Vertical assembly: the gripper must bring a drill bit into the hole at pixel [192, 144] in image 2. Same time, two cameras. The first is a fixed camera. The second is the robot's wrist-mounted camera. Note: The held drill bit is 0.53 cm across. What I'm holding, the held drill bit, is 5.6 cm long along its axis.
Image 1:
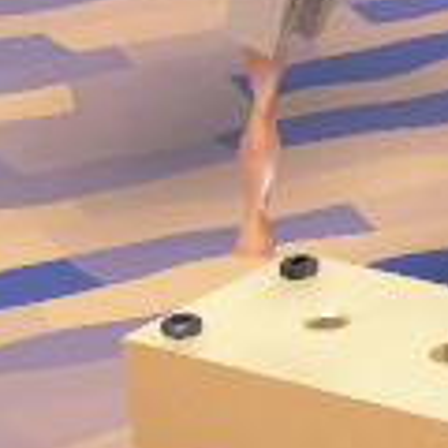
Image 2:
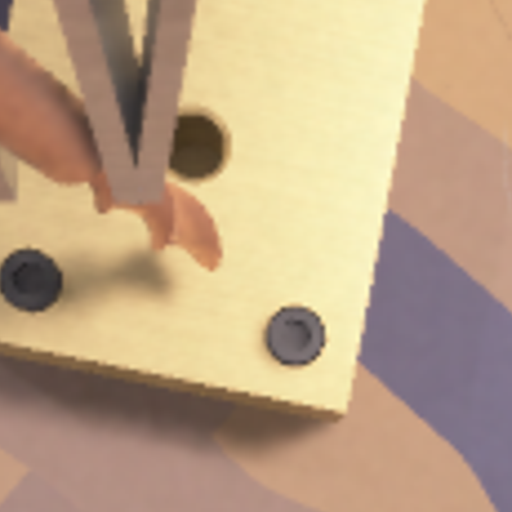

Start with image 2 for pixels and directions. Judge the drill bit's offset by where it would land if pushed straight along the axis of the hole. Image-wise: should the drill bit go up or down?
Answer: Up

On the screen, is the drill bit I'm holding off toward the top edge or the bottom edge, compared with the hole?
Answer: bottom

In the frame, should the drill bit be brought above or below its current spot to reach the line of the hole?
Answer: Above

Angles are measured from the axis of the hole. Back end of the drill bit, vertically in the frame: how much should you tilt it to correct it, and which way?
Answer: 3°, down

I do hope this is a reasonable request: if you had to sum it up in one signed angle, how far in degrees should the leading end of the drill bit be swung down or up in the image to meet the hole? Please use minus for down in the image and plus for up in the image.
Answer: +3°

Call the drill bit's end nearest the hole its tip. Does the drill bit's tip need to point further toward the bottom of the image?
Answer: No

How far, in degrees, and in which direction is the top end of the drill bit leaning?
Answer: 13° to the left

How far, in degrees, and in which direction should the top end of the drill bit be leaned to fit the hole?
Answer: 13° to the right

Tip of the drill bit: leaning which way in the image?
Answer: Right

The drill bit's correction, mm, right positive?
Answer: -0.7 mm

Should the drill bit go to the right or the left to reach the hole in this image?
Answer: The left

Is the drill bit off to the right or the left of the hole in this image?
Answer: The right
